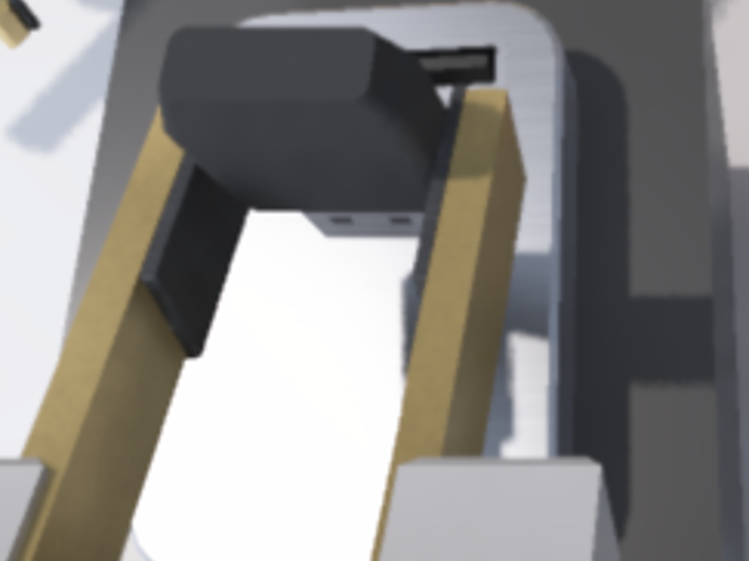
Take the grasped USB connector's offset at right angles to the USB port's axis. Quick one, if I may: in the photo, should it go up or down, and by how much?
Up, 21.9 mm
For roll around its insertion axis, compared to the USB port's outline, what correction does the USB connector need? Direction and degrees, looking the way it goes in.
Counterclockwise 3°
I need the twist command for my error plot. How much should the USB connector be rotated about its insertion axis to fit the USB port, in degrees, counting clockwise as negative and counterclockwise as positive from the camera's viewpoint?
3°
